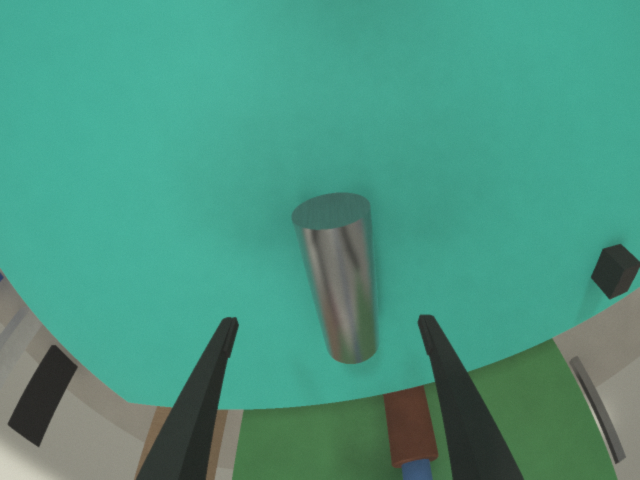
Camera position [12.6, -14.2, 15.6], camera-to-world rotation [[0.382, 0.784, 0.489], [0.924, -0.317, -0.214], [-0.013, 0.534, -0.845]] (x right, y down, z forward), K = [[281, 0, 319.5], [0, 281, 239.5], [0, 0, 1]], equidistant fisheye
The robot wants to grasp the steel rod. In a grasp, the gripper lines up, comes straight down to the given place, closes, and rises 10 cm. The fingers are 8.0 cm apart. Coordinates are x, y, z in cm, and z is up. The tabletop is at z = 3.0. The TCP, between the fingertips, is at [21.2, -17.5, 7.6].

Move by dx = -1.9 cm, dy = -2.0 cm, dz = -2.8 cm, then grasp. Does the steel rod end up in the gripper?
No
